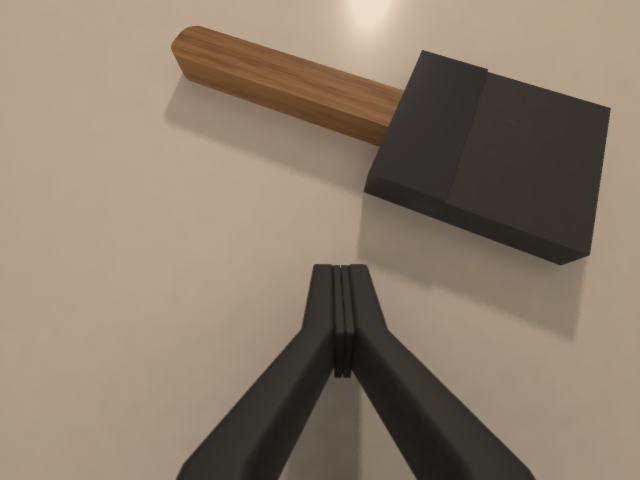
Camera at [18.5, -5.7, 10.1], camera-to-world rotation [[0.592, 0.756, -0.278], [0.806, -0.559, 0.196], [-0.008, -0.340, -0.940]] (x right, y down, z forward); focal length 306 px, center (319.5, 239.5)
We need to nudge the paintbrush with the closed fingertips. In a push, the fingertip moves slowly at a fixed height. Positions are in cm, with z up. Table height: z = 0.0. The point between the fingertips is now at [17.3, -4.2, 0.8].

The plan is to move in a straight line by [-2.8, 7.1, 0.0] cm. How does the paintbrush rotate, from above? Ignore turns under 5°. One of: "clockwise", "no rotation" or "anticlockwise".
anticlockwise

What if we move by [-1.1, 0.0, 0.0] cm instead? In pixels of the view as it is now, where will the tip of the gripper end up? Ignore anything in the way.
[318, 257]

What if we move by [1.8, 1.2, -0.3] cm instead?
[404, 311]

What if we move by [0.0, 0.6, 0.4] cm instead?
[355, 271]

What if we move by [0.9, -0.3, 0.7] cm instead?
[351, 311]

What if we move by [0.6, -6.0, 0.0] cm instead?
[169, 440]
